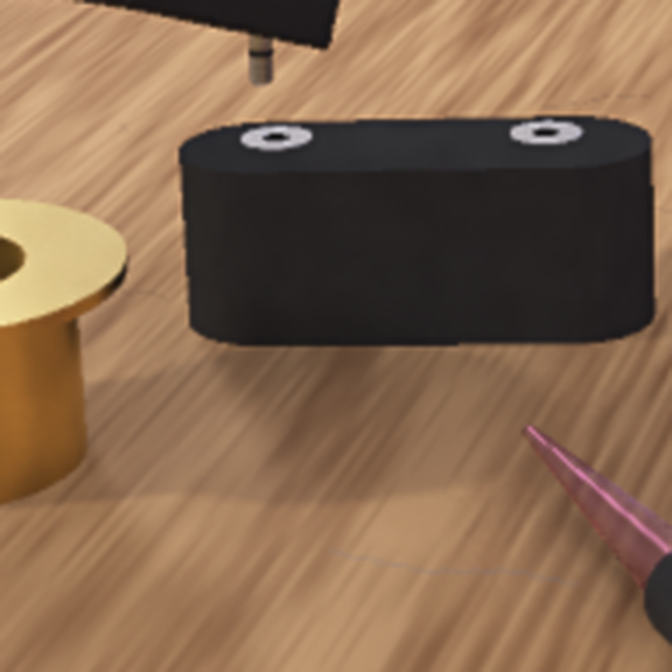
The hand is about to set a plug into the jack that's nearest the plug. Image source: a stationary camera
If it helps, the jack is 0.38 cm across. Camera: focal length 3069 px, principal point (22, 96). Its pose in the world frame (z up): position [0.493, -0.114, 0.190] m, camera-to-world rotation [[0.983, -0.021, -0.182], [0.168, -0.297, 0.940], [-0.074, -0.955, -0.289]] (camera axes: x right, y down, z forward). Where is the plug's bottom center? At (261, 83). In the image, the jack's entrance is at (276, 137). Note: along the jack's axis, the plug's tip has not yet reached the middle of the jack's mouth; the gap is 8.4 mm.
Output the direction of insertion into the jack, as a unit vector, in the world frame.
[0.00, 0.00, -1.00]

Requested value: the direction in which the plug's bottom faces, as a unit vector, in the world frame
[-0.04, 0.04, -1.00]

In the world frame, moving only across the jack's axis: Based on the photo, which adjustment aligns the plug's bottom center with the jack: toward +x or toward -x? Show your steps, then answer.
Move to the right ≈ 1.7 mm, along [0.99, 0.11, 0.00]
Move away from the viewer ≈ 1.5 mm, along [-0.11, 0.99, 0.00]
x: 1.7 × 0.99 + 1.5 × -0.11 = 1.5 mm
=> +x

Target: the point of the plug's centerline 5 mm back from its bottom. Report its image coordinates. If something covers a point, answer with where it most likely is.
(260, 48)

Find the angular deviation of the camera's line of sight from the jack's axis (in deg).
72°

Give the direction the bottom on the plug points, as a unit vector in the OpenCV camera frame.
[0.04, 0.94, 0.33]

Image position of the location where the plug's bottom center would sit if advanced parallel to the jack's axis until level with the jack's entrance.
(264, 141)
